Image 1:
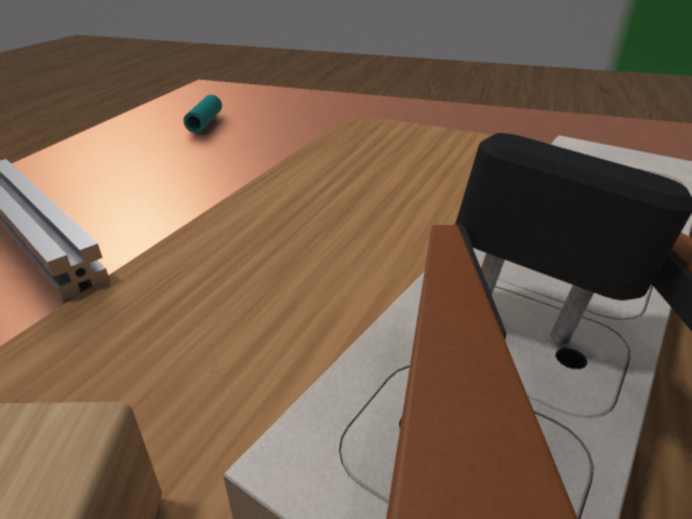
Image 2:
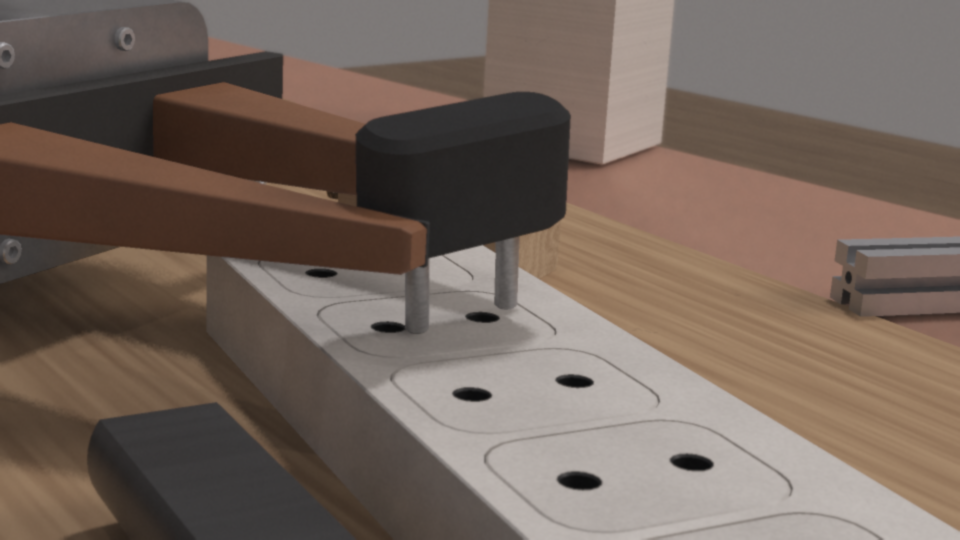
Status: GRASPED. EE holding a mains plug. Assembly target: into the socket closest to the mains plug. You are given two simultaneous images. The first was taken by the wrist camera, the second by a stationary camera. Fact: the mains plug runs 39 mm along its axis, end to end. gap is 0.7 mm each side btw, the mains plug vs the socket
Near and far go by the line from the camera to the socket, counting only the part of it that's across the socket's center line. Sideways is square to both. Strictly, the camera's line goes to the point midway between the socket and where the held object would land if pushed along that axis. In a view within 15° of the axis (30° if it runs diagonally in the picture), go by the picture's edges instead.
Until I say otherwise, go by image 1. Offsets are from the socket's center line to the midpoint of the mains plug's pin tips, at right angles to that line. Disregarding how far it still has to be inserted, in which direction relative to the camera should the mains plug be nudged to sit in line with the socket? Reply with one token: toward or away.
toward

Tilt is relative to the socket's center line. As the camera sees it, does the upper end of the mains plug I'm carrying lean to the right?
Yes

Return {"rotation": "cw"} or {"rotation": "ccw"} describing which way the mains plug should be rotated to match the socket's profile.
{"rotation": "cw"}

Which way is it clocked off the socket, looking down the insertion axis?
Counterclockwise

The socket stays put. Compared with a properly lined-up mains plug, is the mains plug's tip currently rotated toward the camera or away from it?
The tip is rotated 6° toward the camera.

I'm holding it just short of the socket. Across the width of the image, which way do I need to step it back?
To the right.

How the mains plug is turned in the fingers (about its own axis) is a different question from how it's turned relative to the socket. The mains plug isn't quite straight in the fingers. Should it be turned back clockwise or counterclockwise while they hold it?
It should be turned back counterclockwise, 28 degrees.
